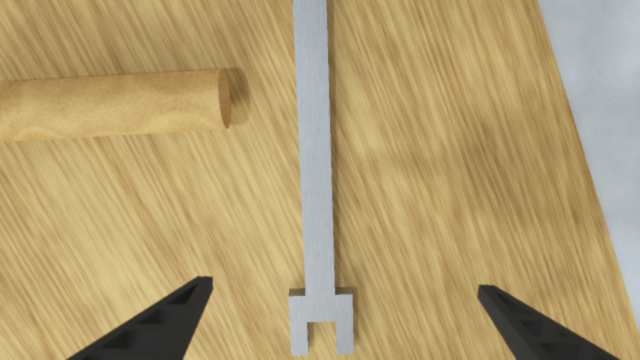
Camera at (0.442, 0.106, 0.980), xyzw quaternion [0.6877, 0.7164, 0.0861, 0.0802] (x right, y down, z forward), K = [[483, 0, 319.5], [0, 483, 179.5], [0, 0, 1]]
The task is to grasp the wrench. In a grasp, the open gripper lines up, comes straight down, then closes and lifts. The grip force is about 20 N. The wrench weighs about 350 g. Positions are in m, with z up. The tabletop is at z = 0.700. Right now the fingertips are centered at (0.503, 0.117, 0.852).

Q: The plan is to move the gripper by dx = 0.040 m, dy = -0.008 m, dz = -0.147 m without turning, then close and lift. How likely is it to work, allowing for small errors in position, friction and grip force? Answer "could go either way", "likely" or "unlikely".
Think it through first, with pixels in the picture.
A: Open fingertips: (252, 235) and (378, 239)
Their height above the table: 0.005 m
Way in: clear.
The fingers overlap it by 0.005 m from their tips.
Width at the pads: 0.017 m
Once gripped, the pads press on it head-on.
Weight: about 350 g
Center of mass: (317, 204), 0.021 m horizontally from the middle of where it's gripped
The pads can hold that.
Answer: likely
